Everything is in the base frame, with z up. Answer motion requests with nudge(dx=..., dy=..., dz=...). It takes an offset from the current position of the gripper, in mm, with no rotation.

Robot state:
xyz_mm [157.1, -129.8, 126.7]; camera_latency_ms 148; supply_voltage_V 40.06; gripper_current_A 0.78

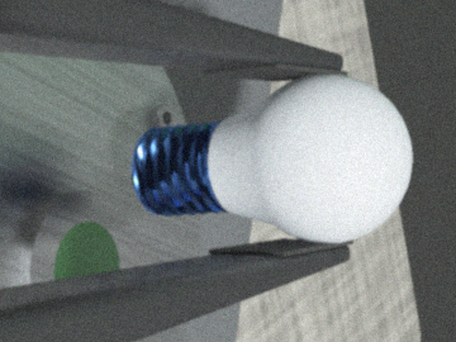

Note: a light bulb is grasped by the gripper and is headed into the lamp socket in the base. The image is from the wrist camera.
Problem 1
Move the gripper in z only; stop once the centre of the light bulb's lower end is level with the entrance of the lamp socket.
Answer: nudge(dx=0.0, dy=0.0, dz=-12.4)

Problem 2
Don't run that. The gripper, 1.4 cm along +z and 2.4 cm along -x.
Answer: nudge(dx=-24.0, dy=0.0, dz=14.0)

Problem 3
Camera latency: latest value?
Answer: 148 ms
